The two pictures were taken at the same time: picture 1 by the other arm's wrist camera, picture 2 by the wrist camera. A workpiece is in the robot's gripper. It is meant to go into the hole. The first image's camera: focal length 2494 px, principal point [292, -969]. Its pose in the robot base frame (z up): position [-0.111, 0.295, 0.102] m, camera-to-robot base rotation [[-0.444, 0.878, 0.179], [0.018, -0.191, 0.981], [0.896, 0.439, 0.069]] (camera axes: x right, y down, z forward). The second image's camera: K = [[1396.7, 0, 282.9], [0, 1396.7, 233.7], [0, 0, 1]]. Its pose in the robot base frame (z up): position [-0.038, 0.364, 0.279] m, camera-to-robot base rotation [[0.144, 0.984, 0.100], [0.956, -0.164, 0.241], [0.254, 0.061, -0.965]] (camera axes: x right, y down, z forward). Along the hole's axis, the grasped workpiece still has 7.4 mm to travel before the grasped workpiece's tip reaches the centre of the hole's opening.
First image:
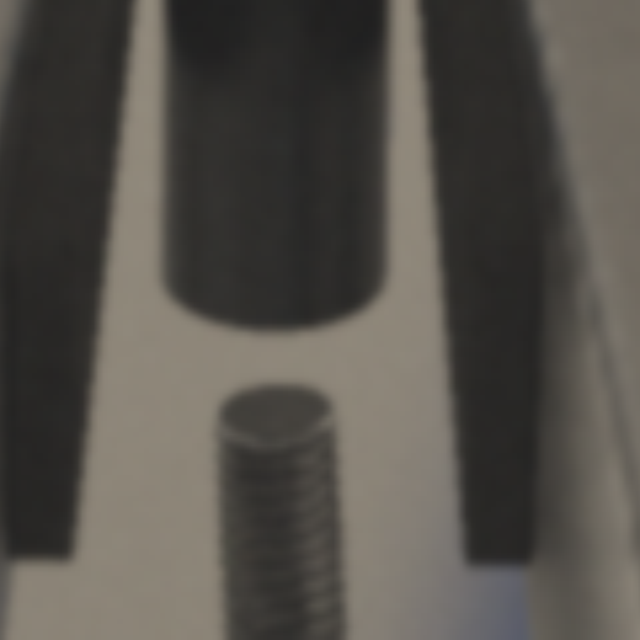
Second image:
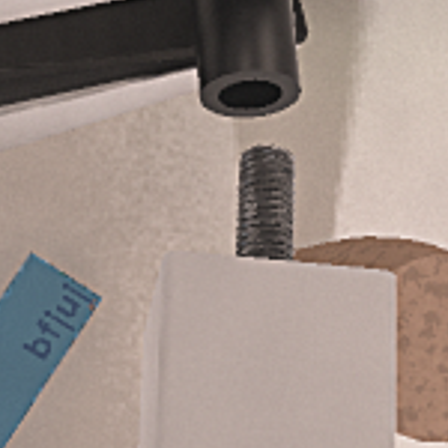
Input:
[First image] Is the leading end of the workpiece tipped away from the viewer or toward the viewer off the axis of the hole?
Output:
away
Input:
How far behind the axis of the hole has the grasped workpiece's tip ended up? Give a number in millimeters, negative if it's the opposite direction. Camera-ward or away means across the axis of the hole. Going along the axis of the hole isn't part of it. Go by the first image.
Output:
1
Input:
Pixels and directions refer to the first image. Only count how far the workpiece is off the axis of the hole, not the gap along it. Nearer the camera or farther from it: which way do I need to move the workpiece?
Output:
Nearer the camera.
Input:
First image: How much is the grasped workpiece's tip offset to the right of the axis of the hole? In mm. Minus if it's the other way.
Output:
0
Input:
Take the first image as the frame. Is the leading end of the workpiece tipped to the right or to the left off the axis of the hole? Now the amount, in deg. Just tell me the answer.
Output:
left, 4°
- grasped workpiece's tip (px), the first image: [274, 409]
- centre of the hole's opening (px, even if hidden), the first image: [273, 269]
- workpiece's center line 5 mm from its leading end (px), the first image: [280, 519]
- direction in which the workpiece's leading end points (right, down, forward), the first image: [-0.05, -1.00, 0.08]
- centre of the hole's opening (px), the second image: [250, 95]
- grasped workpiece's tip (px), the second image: [267, 157]
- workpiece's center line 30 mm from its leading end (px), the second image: [259, 435]
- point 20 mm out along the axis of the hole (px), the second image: [265, 272]
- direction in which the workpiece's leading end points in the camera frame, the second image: [0.02, -0.90, 0.44]
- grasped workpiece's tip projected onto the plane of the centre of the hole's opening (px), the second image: [261, 94]
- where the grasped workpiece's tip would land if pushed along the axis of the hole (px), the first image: [277, 256]
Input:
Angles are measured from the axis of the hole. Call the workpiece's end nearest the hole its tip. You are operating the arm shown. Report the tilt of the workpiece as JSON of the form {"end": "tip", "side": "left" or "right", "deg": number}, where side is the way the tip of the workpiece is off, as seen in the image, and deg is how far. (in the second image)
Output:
{"end": "tip", "side": "right", "deg": 6}
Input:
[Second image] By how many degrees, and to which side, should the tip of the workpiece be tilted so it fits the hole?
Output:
6° to the left
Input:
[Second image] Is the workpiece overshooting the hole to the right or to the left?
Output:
right
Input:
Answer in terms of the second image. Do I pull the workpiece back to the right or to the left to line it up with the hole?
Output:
left
